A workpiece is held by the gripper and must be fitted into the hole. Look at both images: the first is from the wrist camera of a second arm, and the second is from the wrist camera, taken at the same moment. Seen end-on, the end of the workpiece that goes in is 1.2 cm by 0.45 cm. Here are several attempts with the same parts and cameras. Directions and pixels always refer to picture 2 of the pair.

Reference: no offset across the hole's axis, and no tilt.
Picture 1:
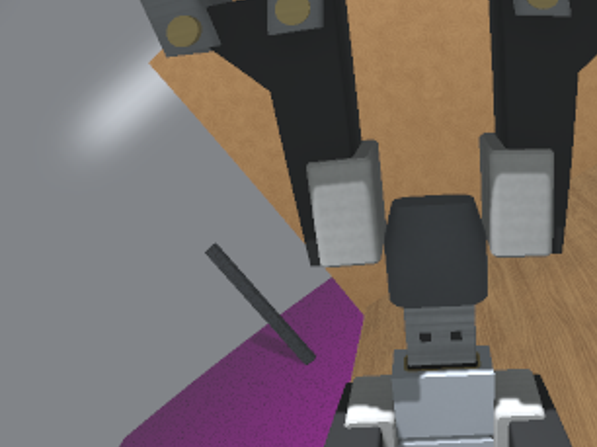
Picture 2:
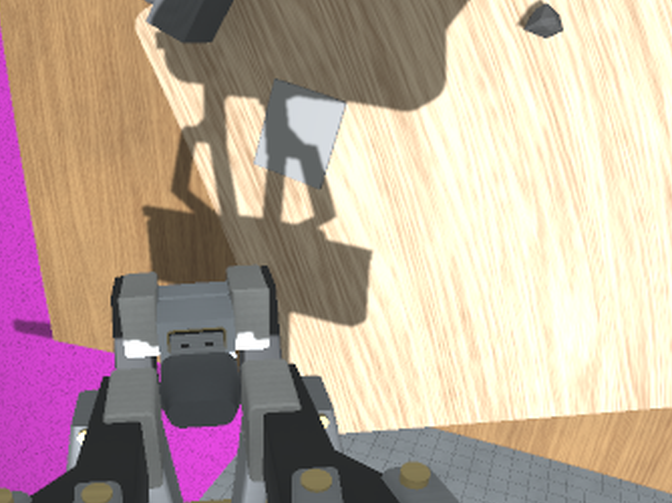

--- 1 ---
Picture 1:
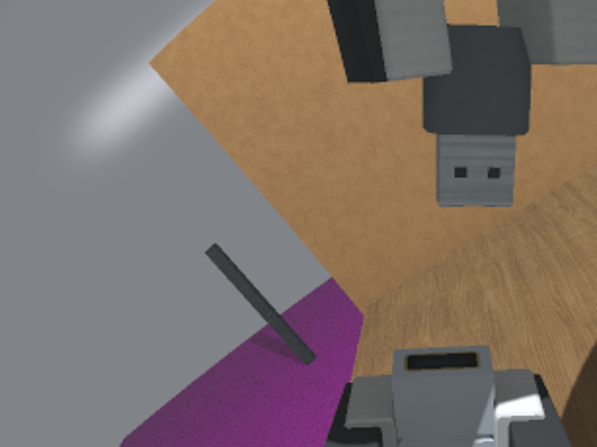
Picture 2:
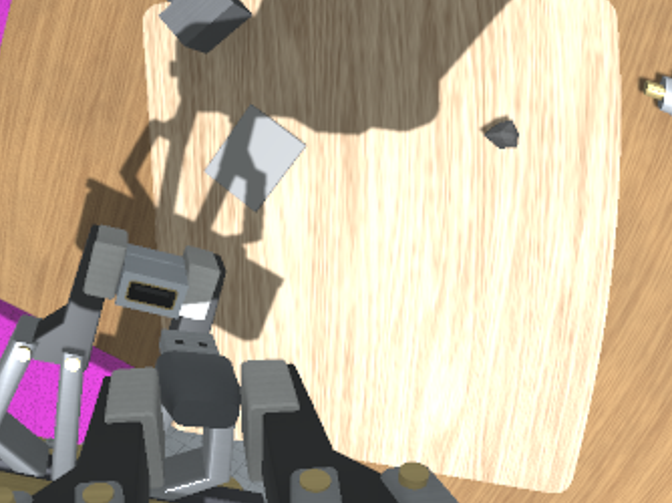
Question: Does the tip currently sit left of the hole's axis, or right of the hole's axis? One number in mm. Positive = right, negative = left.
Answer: 7.4
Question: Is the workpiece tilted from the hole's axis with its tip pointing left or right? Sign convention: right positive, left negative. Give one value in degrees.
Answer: -3.7
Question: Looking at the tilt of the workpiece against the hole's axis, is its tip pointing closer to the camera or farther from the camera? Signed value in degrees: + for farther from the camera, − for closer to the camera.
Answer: -1.3
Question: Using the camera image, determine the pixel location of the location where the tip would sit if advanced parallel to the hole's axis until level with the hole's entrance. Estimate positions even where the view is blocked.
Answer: (178, 290)
